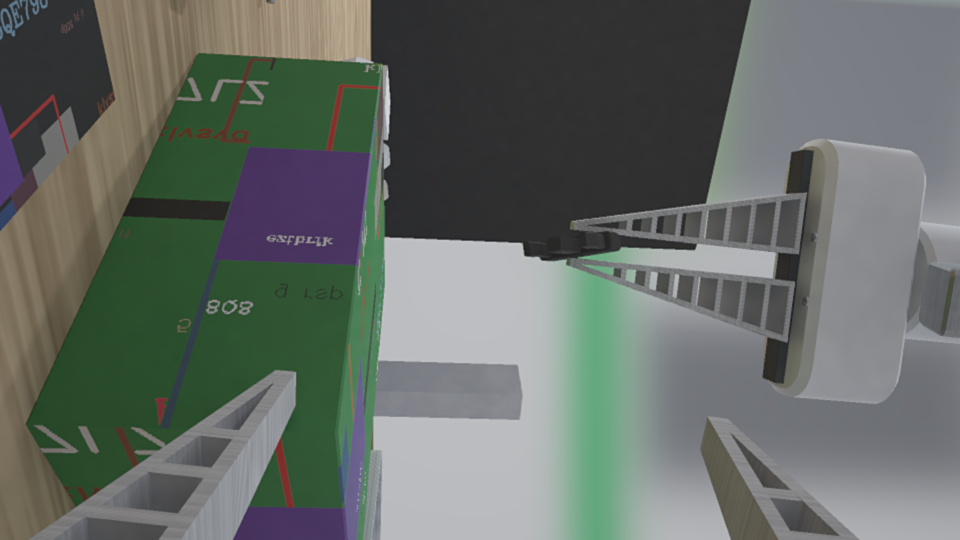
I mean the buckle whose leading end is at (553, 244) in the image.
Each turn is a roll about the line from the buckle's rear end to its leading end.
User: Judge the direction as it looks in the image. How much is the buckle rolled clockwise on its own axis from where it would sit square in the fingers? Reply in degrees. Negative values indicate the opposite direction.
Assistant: -15
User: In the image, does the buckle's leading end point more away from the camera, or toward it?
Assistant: Toward
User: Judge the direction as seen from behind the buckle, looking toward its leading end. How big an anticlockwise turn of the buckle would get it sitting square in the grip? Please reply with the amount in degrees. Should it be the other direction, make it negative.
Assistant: 15
